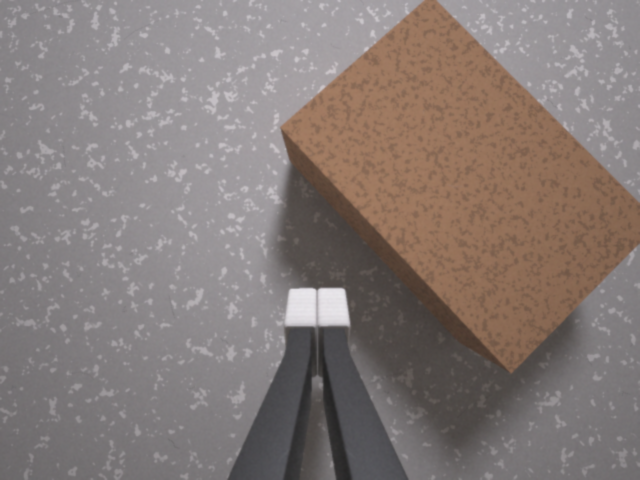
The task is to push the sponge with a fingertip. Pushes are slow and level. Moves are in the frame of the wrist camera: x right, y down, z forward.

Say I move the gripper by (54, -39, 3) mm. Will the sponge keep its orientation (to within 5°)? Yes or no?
No
